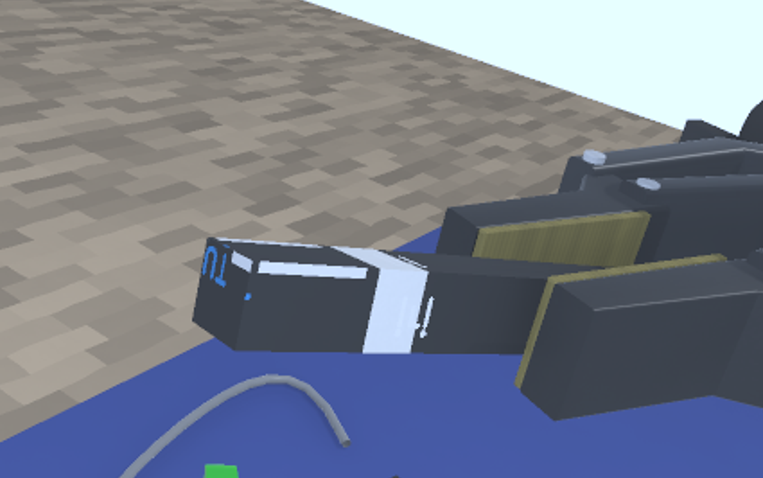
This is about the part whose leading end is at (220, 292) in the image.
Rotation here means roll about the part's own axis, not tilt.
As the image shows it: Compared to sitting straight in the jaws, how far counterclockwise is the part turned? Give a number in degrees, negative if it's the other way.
+13

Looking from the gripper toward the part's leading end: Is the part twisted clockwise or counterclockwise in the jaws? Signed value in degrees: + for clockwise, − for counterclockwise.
+13
